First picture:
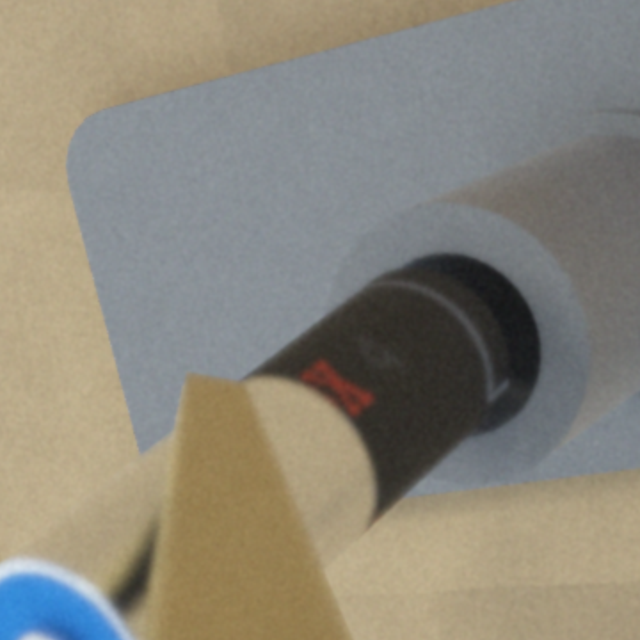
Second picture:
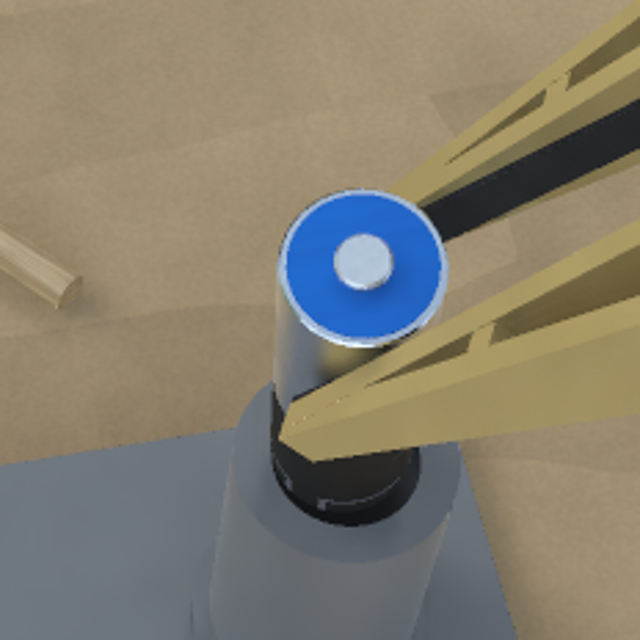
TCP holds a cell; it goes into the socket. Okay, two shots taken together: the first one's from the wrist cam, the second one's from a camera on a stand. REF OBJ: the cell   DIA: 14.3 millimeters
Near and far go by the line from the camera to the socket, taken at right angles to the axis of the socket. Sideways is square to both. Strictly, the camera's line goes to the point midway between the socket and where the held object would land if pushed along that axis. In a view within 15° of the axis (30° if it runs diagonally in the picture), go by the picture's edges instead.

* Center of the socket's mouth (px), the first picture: (452, 345)
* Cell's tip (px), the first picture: (430, 349)
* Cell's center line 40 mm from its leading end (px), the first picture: (145, 587)
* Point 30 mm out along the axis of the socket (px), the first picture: (273, 445)
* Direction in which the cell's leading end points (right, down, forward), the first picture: [0.56, -0.43, 0.71]
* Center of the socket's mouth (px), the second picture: (346, 459)
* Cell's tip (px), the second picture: (341, 444)
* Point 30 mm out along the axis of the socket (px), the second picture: (381, 309)
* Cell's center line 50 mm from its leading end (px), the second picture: (363, 265)
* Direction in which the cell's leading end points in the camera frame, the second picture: [0.06, 0.35, 0.94]
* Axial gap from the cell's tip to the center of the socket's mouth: 3 mm
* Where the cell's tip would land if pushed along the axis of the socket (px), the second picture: (338, 456)
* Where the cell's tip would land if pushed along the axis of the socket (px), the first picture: (443, 341)
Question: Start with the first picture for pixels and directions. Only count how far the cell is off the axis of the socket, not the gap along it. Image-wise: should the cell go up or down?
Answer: Down
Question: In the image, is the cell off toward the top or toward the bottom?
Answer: Top
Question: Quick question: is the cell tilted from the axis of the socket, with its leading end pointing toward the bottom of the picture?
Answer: No
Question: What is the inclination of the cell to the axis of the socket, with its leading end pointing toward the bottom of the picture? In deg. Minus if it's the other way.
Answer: -7
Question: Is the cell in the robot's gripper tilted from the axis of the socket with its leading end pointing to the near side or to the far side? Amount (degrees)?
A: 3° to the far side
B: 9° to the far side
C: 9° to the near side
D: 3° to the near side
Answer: C
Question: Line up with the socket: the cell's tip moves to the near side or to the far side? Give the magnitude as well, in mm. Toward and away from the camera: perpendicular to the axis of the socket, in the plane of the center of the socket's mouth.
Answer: Near side, 1 mm
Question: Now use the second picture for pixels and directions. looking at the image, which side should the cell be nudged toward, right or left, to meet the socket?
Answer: right
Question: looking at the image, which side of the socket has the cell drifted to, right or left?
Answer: left
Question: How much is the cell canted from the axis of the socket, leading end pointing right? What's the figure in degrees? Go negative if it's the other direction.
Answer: 2
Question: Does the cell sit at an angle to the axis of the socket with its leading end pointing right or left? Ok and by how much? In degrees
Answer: Right, 2°
